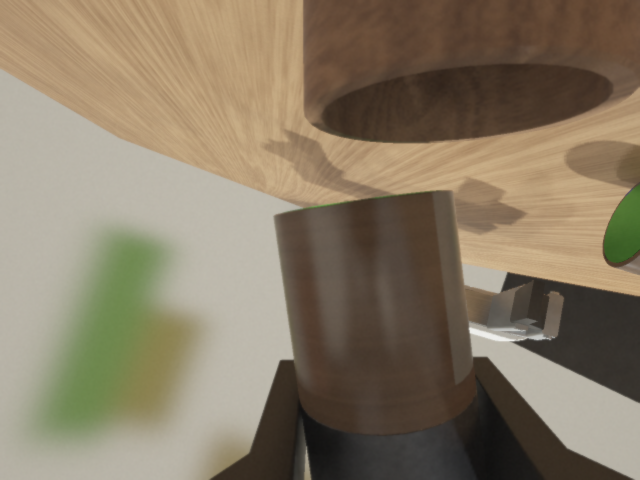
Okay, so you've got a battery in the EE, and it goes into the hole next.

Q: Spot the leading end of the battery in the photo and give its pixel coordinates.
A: [360, 202]
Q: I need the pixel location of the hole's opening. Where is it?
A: [448, 116]
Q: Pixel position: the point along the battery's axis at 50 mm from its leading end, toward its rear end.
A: [393, 456]
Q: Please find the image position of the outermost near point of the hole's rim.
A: [477, 65]
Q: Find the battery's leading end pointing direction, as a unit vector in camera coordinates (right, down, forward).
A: [-0.14, -0.99, -0.05]
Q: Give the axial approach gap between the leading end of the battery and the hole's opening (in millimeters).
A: 11 mm
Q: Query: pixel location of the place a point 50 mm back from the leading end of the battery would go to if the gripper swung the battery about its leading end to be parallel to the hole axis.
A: [358, 454]
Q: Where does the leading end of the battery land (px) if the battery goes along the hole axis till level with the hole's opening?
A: [360, 143]
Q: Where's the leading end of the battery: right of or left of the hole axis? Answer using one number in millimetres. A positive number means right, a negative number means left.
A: -13
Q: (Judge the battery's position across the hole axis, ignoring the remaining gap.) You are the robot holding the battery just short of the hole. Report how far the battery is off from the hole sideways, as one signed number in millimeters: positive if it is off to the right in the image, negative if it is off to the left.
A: -13 mm
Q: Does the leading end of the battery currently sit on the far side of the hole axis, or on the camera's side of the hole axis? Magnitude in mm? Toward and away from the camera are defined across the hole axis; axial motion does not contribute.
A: Far side, 17 mm
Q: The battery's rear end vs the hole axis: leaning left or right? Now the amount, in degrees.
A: Right, 8 degrees
